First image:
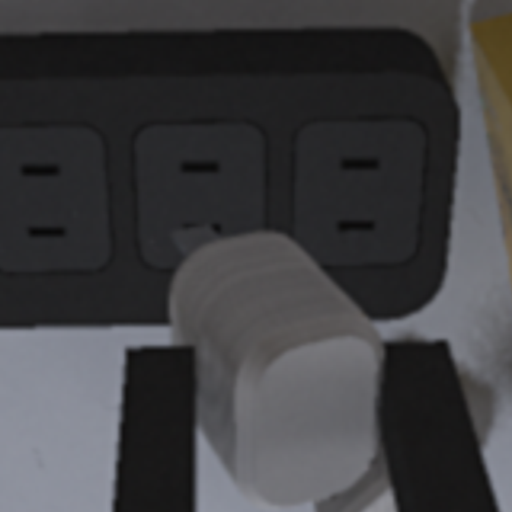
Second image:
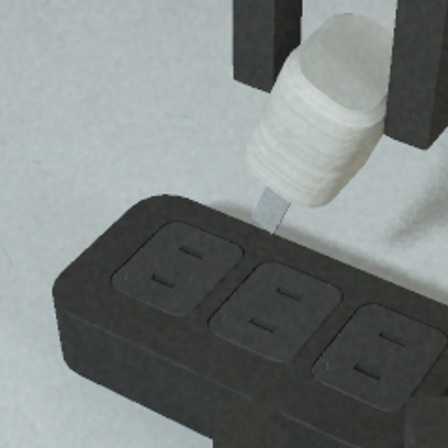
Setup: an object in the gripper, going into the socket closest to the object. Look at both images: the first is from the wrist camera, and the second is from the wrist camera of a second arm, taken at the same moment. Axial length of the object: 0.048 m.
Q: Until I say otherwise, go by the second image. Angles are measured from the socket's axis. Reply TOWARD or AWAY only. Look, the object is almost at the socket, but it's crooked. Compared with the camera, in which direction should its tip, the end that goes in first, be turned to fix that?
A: TOWARD
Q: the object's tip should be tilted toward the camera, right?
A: yes
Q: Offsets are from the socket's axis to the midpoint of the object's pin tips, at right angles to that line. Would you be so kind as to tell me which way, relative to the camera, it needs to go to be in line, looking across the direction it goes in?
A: Toward the camera
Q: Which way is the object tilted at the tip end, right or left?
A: Left
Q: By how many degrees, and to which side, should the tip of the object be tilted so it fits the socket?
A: 18° to the right
